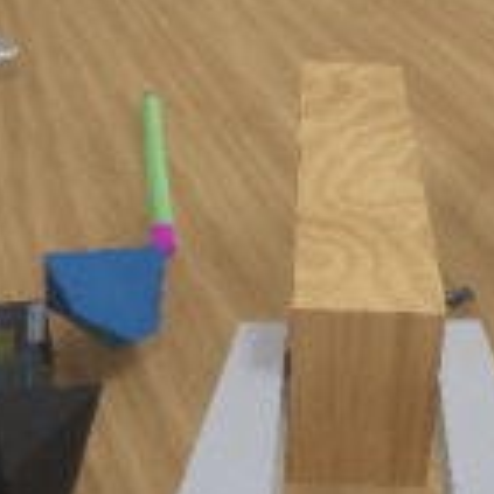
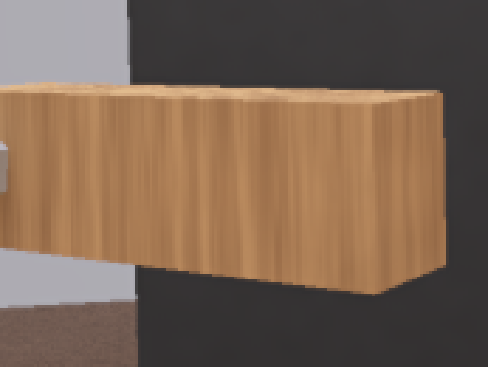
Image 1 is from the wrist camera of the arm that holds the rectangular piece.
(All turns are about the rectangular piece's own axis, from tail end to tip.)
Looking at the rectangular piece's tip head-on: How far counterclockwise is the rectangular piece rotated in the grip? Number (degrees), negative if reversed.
4

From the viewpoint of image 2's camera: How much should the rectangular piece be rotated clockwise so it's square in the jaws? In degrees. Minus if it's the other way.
4

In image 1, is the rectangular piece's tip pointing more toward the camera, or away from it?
away

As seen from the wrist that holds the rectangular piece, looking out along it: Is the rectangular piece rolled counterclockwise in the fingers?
no
